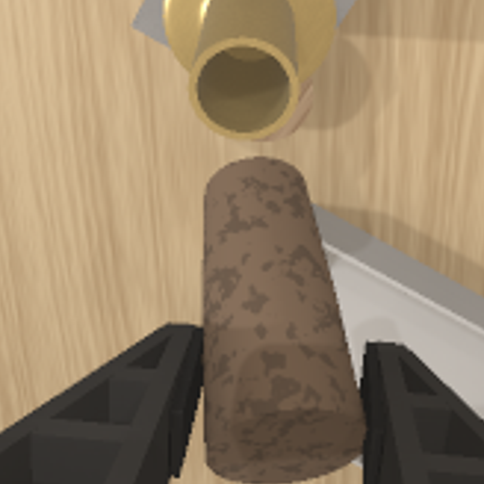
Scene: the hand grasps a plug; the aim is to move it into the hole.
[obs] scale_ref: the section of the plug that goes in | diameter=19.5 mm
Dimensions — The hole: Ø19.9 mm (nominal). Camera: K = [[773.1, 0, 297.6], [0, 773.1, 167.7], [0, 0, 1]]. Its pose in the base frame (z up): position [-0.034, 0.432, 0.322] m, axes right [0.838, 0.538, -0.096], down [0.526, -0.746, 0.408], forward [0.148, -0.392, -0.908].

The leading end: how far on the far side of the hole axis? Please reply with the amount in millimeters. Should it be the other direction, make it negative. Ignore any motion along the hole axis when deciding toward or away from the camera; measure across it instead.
0.1
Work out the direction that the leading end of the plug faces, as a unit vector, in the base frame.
[-0.38, 0.18, -0.91]
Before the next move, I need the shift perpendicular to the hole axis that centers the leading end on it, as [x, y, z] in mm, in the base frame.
[-3.1, -1.5, 0.5]
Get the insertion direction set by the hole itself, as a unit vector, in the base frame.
[-0.15, 0.00, -0.99]
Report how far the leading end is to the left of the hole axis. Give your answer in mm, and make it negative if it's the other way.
-3.4
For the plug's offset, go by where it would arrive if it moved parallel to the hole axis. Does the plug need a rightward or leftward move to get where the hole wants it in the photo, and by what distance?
Leftward, 3.4 mm
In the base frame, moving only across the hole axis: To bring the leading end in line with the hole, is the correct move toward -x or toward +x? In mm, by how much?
-x, 3.1 mm
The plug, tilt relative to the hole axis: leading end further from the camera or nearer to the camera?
Nearer
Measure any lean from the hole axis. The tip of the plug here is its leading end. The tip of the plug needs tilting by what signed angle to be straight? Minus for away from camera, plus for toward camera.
-16°
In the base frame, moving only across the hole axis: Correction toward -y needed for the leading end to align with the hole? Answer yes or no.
Yes
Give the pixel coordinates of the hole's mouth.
(243, 90)
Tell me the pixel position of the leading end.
(255, 193)
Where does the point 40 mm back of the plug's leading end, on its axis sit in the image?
(284, 420)
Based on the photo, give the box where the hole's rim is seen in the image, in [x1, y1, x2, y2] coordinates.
[196, 46, 290, 132]
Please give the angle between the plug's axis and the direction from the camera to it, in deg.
47°
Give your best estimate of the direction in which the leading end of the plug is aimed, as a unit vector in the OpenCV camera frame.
[-0.13, -0.71, 0.70]
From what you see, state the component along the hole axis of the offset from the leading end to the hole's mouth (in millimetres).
42.2 mm
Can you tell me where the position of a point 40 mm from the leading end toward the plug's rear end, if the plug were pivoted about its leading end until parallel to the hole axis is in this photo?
(248, 364)
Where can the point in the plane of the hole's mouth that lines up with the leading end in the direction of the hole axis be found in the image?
(259, 92)
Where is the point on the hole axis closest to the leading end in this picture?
(234, 191)
